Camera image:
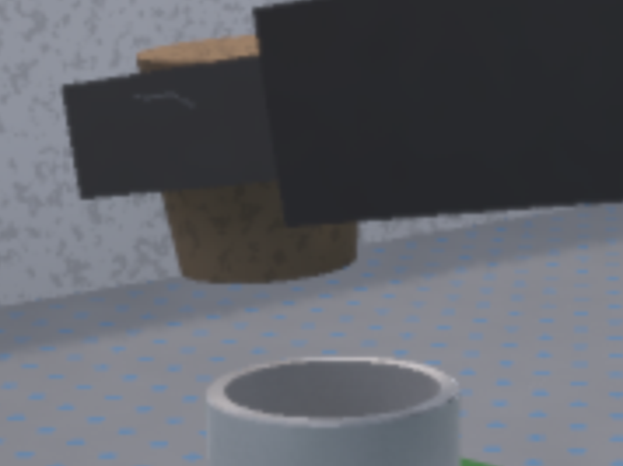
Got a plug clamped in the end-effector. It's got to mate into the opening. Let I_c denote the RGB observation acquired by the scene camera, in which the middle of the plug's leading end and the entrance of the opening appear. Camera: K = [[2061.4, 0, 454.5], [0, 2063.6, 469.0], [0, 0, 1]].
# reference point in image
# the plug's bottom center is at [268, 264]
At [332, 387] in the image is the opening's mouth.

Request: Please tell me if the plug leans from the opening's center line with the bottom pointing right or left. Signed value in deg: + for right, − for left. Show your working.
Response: Bottom at [268, 264]
20 mm back along its center line: [254, 114]
If it were straight, that would be at [264, 113]
The difference has a component of 9.3 px left
At about 7.66 px/mm, that's 9.3 / 7.66 = 1.2 mm
Its tail end leans asin(1.2 / 20) = 3° that way, so its bottom points right
Answer: +3
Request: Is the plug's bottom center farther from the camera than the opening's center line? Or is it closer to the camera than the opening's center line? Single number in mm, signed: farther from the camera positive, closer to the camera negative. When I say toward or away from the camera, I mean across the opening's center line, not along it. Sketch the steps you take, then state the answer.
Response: Bottom at [268, 264], opening at [332, 387]
Gap along the axis ≈ 14.2 mm
Pushed straight in, it lands at [272, 366]
Its miss has a component of 22.4 px farther from the camera
Scale that way ≈ 1.95 px/mm
Offset = 22.4 / 1.95 = 11.5 mm
Answer: +11.5
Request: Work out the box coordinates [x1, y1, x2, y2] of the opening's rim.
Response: [224, 360, 440, 418]
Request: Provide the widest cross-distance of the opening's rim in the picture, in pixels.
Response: 216 px
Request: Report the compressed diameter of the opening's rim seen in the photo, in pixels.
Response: 57 px
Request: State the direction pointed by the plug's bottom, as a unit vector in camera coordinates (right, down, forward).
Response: [0.06, 0.95, 0.31]
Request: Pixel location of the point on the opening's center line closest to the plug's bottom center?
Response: [330, 281]
